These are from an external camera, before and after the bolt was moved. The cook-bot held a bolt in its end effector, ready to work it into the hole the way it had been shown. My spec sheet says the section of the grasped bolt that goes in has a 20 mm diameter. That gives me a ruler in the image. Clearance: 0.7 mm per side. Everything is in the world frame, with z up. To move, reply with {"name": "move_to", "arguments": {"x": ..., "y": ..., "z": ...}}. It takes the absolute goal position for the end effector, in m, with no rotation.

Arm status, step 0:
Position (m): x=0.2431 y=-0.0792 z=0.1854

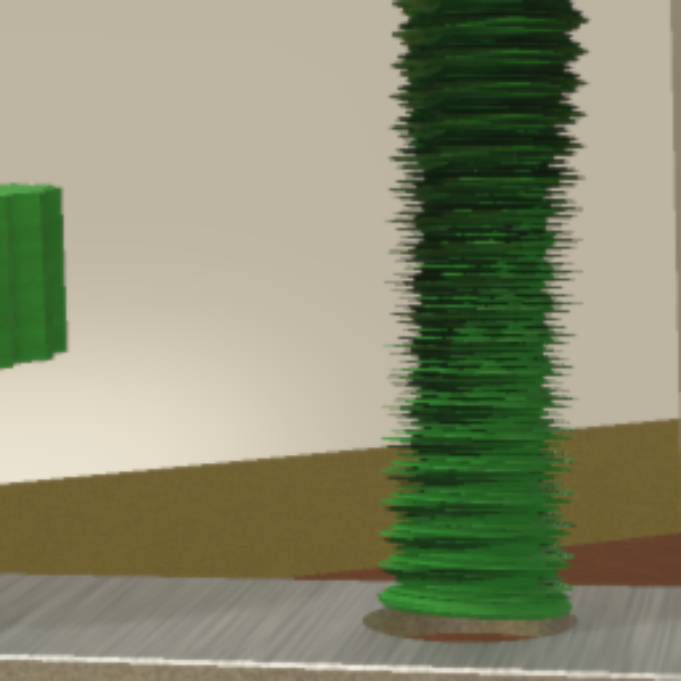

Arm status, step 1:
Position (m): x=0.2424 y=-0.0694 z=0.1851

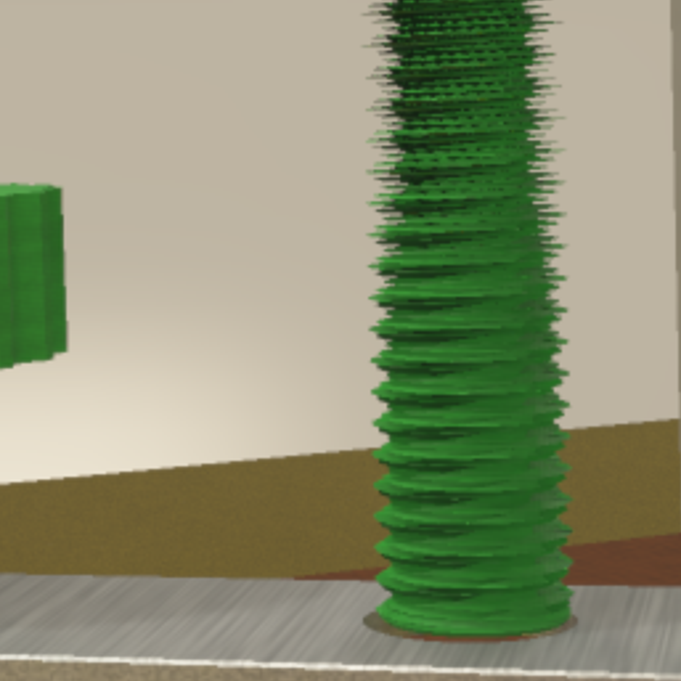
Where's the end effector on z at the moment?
0.1851
